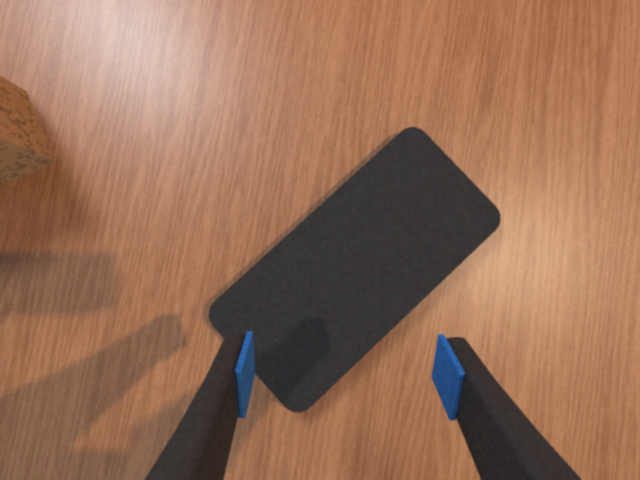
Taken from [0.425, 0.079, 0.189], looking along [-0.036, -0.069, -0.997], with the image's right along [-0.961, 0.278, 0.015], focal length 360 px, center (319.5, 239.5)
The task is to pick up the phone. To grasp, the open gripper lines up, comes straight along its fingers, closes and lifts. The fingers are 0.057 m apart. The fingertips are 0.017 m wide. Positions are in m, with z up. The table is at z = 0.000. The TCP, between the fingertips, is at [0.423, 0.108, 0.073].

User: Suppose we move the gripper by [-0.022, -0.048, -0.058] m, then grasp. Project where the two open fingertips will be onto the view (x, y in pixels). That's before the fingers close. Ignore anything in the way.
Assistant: [291, 216] and [407, 218]

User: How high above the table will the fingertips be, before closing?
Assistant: 0.014 m

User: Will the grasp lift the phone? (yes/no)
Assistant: no

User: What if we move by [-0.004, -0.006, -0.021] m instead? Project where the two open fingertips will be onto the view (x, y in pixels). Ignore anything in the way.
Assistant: [270, 320] and [421, 322]

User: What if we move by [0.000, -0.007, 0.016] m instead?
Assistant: [238, 342] and [446, 345]
